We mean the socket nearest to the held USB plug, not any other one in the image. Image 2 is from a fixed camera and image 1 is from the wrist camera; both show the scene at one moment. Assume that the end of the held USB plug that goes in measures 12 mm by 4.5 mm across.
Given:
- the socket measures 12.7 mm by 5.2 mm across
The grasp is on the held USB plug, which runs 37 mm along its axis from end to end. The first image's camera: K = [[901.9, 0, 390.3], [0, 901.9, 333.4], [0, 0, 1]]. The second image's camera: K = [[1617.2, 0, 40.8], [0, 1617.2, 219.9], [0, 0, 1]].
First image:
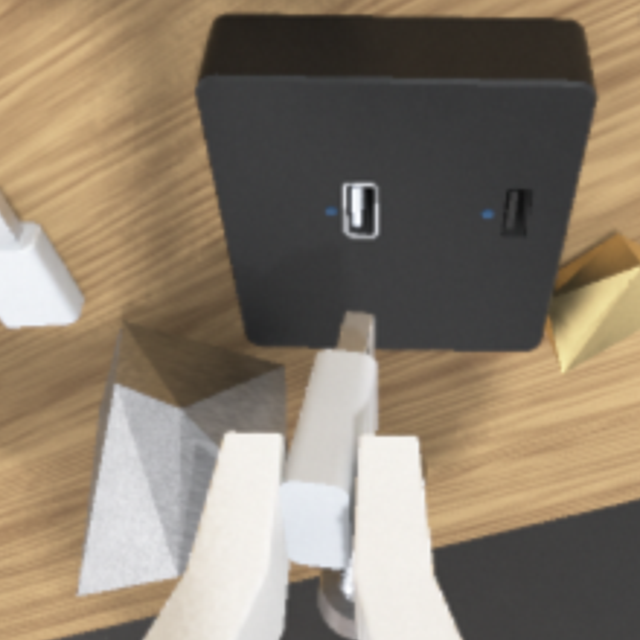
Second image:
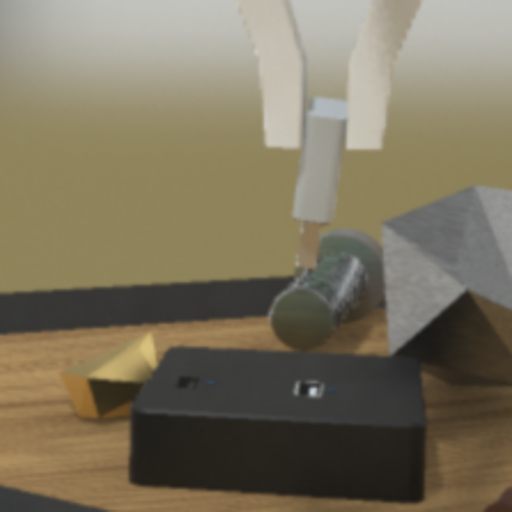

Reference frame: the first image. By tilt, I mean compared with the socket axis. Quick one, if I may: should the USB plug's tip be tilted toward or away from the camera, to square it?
Toward
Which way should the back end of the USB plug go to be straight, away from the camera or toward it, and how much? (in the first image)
Away from the camera, 10 degrees.
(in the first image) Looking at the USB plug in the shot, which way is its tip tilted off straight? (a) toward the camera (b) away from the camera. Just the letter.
b
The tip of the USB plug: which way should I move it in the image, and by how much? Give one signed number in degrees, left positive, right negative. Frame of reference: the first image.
7°
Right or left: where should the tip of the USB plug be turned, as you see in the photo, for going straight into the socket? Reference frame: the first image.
left
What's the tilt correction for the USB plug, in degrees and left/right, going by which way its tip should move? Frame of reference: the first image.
7° left
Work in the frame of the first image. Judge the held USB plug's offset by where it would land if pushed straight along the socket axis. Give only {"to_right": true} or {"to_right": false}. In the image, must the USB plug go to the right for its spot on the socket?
{"to_right": false}
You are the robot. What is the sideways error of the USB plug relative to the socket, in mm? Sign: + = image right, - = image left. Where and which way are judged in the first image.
+1.1 mm
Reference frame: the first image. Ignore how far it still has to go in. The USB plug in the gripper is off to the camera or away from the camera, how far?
To the camera, 1.4 mm.
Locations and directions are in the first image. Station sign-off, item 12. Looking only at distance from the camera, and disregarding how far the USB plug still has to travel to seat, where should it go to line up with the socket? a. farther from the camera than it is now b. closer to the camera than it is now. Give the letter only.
a
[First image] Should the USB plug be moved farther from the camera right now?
Yes
